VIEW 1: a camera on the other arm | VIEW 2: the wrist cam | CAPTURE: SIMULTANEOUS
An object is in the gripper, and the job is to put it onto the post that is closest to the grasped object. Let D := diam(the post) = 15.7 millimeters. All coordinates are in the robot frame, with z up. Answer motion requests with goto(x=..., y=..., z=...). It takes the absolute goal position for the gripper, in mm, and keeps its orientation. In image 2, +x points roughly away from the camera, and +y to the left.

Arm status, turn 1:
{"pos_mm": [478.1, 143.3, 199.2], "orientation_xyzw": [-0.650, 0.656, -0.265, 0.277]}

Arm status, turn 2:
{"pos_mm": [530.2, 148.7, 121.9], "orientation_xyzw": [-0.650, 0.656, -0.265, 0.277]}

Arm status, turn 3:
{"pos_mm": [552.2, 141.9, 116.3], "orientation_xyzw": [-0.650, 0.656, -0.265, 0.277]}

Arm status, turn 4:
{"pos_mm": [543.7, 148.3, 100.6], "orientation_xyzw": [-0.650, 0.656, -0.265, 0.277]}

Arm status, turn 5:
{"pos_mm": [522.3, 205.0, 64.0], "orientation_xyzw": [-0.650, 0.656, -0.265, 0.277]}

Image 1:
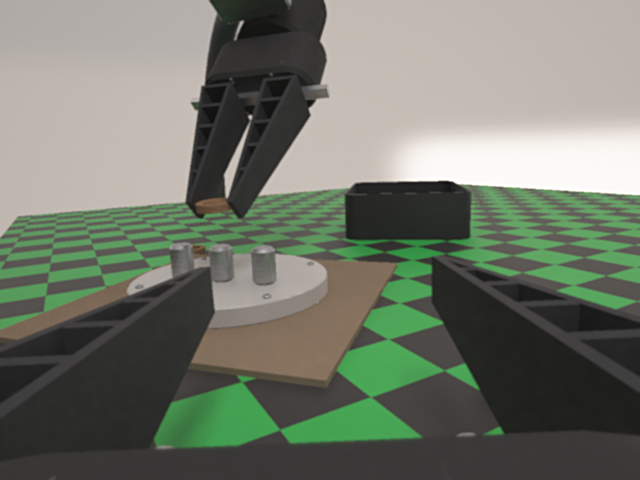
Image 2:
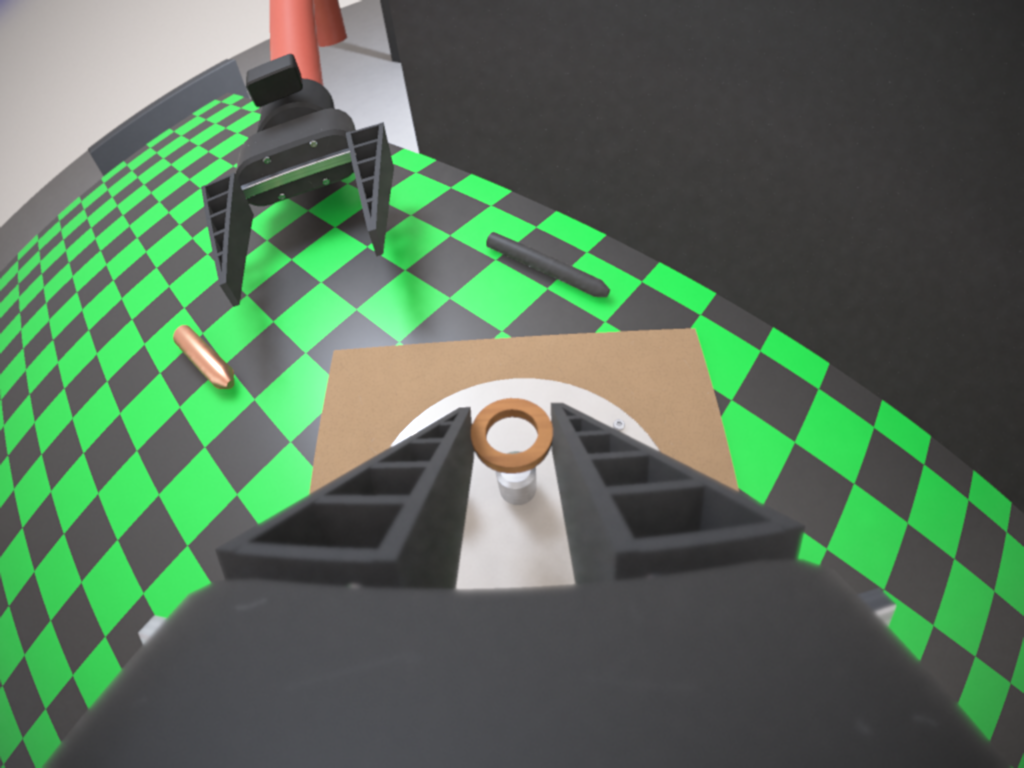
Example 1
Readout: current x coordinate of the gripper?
522.3 mm
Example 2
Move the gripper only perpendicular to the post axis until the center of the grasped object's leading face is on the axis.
goto(x=522.2, y=205.1, z=64.0)
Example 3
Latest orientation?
[-0.650, 0.656, -0.265, 0.277]
